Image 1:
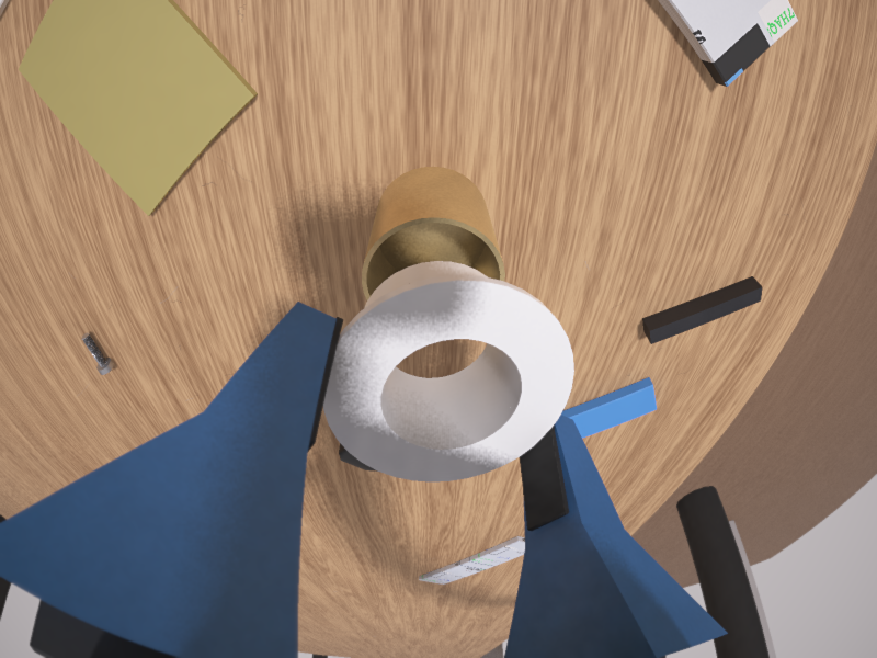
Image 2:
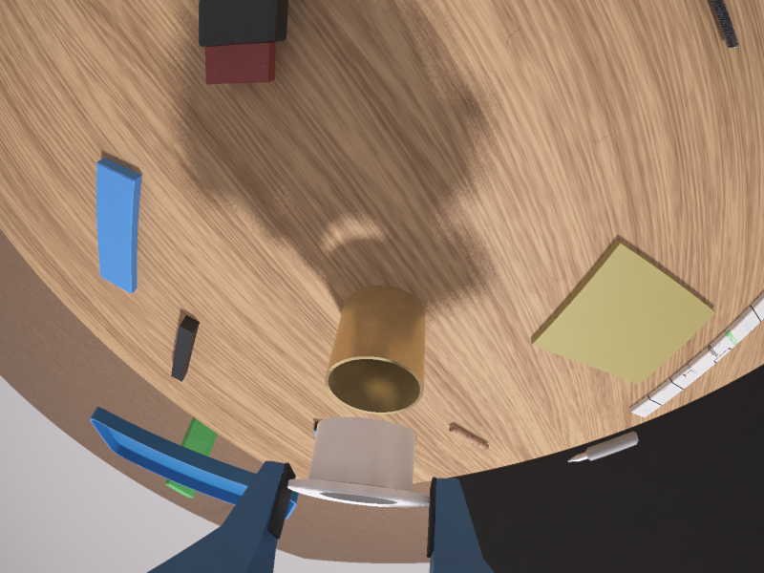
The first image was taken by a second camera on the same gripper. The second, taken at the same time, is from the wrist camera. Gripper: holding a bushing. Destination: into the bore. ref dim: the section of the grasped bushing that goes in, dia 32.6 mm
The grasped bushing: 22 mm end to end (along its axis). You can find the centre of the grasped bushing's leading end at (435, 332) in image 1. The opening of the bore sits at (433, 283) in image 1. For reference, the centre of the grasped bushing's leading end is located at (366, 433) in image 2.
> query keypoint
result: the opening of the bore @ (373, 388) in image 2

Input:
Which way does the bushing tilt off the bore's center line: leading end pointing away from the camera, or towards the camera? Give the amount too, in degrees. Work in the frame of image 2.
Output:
towards, 11.8°
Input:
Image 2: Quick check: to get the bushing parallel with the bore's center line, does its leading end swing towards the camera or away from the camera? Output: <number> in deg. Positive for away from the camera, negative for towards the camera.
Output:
11.8
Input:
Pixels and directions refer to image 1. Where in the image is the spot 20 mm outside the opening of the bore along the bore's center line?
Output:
(434, 336)
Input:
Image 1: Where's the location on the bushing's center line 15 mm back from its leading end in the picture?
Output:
(446, 374)
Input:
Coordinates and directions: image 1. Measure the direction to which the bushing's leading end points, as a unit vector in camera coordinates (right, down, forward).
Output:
[-0.14, -0.50, 0.85]
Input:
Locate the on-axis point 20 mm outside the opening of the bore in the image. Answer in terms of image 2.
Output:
(366, 437)
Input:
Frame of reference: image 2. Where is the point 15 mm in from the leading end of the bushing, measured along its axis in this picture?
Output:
(361, 476)
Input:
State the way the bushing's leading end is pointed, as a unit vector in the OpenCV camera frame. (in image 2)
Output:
[0.10, -0.77, 0.63]
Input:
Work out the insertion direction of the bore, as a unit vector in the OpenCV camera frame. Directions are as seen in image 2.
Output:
[0.10, -0.63, 0.77]
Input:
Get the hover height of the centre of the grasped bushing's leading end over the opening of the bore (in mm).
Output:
18.5 mm
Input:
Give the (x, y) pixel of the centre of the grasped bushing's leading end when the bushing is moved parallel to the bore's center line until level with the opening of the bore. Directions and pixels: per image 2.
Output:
(372, 388)
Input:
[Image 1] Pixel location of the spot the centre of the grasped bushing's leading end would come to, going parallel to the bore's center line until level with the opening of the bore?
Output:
(434, 283)
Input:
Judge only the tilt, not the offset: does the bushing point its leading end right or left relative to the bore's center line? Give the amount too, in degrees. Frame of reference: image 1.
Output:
left, 6.7°
